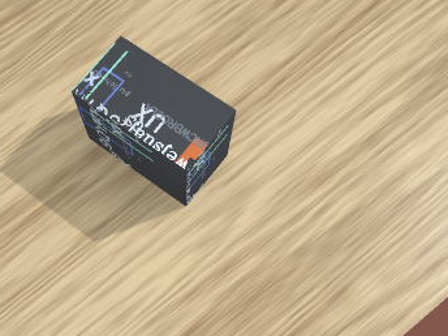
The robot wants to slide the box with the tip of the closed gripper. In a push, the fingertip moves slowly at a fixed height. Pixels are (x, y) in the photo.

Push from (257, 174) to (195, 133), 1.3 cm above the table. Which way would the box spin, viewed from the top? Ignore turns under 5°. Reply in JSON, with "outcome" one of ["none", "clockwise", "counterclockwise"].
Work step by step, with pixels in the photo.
In the photo, it goes mostly left.
The center of mass is at (155, 125). Projected to the push's height, it's at (155, 133).
The push's line passes above the center of mass.
Pushing left, above the center of mass, turns it counterclockwise.
Answer: {"outcome": "counterclockwise"}
